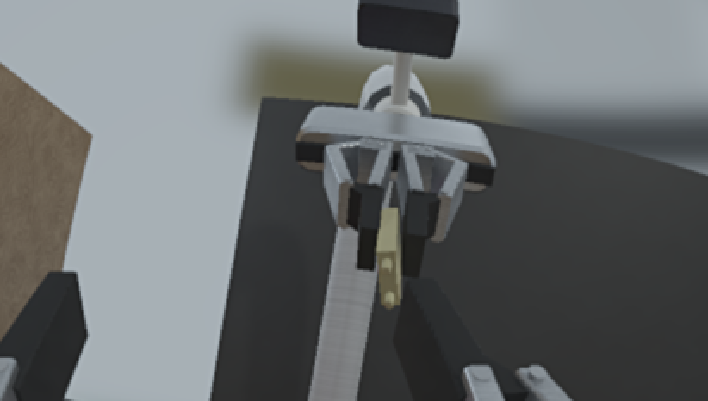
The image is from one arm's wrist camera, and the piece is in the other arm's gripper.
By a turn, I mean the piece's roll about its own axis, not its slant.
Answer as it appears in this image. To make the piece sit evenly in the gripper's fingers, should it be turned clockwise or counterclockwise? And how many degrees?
12° clockwise
